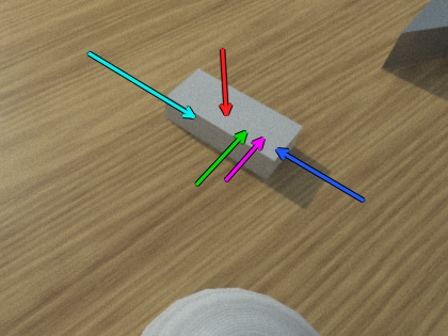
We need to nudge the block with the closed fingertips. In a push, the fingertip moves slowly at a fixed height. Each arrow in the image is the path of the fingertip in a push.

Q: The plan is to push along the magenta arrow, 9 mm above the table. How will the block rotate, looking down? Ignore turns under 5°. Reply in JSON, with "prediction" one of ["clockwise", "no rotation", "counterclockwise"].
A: {"prediction": "counterclockwise"}
